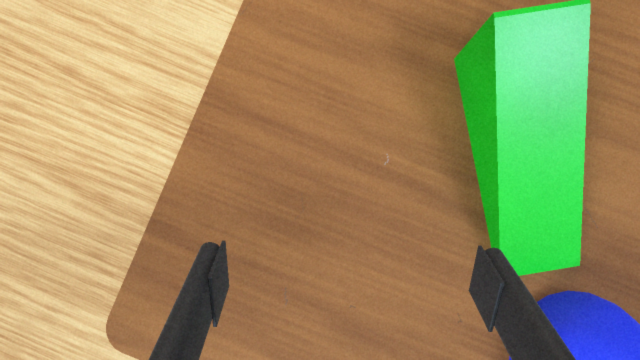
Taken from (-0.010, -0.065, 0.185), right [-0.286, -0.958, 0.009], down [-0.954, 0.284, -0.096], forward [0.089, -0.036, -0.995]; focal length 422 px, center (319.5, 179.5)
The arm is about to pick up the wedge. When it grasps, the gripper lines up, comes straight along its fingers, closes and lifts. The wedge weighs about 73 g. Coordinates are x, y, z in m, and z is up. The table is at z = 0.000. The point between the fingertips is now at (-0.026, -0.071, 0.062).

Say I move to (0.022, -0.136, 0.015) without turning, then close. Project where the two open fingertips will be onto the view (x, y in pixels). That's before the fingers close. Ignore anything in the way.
(372, 93) and (543, 97)

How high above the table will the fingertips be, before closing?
0.015 m

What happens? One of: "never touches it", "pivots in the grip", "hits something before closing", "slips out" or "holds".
hits something before closing

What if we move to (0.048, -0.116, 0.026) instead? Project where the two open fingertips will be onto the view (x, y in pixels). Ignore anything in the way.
(308, 38) and (489, 42)

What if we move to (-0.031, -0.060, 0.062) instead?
(196, 291) and (444, 296)

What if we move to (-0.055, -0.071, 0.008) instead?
(274, 320) and (447, 323)

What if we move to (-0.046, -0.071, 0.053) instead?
(251, 325) and (483, 329)

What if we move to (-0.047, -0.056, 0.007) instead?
(235, 309) and (407, 312)
